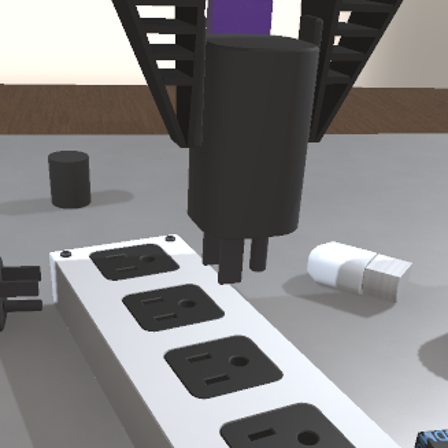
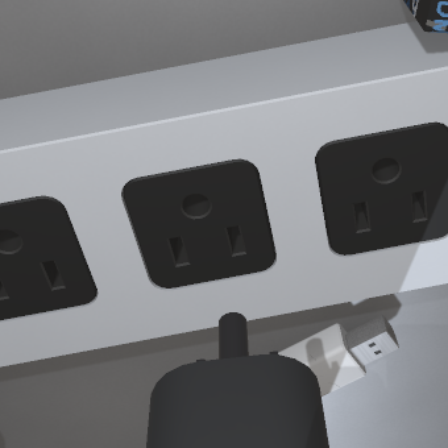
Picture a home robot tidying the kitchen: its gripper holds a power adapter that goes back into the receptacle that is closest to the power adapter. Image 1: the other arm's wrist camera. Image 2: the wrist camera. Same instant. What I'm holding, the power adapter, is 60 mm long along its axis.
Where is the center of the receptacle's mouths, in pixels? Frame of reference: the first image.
(222, 364)
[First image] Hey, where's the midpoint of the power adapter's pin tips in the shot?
(238, 271)
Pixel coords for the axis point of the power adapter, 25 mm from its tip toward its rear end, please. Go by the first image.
(244, 184)
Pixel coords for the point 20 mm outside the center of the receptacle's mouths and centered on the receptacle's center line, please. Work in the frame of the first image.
(225, 308)
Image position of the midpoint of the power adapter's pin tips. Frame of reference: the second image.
(236, 345)
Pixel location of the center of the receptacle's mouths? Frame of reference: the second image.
(202, 228)
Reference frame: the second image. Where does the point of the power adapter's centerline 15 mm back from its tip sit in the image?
(238, 417)
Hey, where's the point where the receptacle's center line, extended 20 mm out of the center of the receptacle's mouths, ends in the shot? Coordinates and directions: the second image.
(202, 292)
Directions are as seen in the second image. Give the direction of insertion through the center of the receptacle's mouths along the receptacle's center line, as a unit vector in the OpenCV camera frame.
[-0.09, -0.50, 0.86]
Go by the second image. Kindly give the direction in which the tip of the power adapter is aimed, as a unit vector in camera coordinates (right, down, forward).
[-0.08, -0.49, 0.87]
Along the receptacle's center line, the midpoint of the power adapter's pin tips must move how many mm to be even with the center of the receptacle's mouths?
35.0 mm
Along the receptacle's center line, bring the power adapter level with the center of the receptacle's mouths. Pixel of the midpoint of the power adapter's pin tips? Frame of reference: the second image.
(228, 222)
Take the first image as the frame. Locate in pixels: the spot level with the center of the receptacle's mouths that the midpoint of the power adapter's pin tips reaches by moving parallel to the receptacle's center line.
(231, 374)
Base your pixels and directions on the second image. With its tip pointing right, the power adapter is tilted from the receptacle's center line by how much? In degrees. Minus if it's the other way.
1
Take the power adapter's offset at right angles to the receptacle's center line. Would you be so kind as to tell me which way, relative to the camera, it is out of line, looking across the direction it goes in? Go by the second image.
Toward the camera
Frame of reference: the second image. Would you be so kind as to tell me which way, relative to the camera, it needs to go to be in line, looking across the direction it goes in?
Away from the camera
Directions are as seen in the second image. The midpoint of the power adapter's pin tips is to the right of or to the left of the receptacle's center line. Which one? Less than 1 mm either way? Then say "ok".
right
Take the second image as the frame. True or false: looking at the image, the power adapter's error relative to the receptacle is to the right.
True
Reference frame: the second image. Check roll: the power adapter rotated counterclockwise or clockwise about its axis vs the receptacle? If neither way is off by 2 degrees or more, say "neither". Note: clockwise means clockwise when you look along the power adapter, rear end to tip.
clockwise
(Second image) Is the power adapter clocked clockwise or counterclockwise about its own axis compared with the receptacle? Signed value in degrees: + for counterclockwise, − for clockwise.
-5
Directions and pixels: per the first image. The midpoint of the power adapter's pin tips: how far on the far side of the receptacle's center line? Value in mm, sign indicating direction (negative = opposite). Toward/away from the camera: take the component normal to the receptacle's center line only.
-5.1
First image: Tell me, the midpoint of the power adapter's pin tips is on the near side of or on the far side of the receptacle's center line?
near side
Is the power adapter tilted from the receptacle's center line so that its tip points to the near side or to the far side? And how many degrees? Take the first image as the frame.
near side, 1 degree
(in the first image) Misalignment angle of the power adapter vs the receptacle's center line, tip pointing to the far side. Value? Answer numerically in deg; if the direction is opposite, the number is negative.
-1
